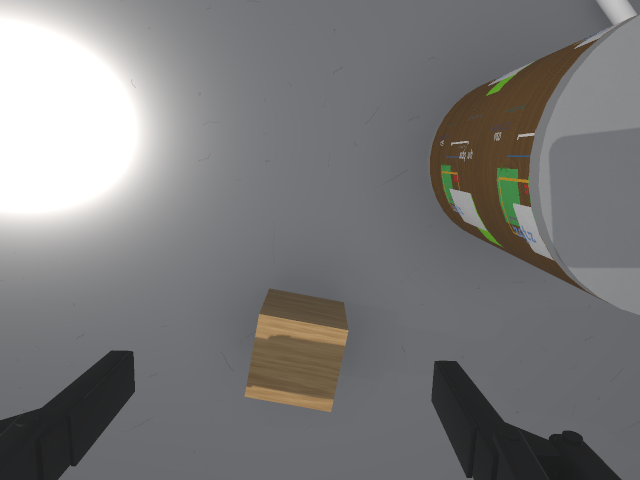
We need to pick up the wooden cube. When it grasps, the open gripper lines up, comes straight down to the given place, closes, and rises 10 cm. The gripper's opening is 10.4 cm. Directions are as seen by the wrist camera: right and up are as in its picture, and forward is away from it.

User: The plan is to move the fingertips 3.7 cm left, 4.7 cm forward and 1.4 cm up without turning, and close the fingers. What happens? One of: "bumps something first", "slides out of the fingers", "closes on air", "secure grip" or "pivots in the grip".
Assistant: bumps something first

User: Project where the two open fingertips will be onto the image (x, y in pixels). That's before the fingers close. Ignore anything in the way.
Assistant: (94, 309) and (324, 316)

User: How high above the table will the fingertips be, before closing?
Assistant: 1.8 cm

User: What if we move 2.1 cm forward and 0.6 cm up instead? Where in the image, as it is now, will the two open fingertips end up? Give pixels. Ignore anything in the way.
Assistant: (156, 341) and (419, 350)

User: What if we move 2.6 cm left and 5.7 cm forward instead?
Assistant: (128, 336) and (348, 343)
